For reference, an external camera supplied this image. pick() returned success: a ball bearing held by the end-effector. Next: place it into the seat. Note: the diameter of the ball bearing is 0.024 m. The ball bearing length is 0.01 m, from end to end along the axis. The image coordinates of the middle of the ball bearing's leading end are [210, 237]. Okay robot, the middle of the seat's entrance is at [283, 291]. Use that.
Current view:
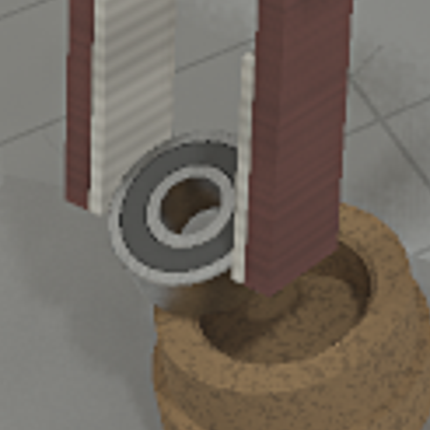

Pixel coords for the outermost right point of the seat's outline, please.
[369, 270]
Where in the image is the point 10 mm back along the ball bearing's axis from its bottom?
[190, 205]
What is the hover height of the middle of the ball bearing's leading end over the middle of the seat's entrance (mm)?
4.9
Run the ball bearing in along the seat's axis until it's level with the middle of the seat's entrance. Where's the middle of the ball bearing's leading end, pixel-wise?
[215, 261]
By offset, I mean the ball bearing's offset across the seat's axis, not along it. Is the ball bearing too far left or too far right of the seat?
left
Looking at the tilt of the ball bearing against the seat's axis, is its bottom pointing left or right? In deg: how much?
10° right
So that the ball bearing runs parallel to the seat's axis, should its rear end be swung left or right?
Right
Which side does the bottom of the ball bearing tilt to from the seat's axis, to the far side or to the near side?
Far side
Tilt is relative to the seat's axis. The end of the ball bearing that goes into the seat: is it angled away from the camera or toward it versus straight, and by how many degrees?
Away from the camera, 15°
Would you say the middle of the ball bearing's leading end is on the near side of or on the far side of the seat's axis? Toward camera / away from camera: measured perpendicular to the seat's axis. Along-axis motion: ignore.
Far side
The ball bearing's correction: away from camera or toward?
Toward the camera.
